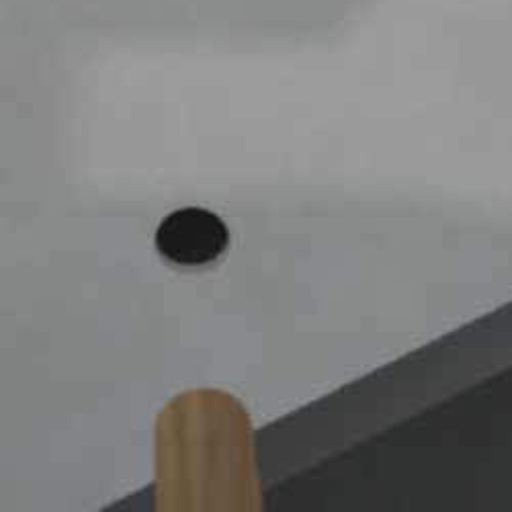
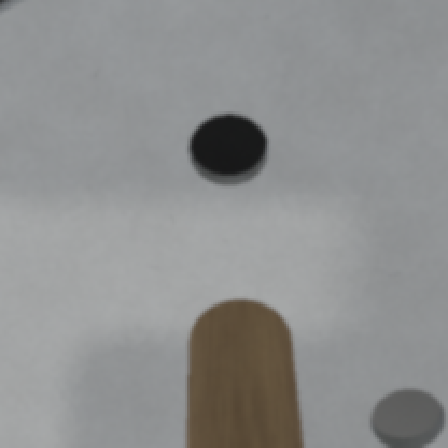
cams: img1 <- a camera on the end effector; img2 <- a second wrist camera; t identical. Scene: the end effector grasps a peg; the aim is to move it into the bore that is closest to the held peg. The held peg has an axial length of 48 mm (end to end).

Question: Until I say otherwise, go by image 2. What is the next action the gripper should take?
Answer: It's lined up and straight, so slide it straight in.

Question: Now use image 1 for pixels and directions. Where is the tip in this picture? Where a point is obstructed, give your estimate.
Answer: [203, 429]

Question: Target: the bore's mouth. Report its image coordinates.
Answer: [192, 241]

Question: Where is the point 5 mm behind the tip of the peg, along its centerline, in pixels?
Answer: [206, 475]

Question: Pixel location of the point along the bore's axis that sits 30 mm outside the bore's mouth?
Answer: [204, 436]

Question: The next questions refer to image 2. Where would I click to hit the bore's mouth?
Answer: [228, 150]

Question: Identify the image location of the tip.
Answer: [240, 343]

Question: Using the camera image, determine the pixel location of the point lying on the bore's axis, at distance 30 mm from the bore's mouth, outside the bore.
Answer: [240, 349]

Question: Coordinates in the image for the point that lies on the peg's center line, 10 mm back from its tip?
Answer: [244, 441]

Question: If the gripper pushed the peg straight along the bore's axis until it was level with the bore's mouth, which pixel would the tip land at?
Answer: [229, 150]

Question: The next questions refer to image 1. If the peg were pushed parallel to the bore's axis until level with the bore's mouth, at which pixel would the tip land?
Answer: [191, 240]
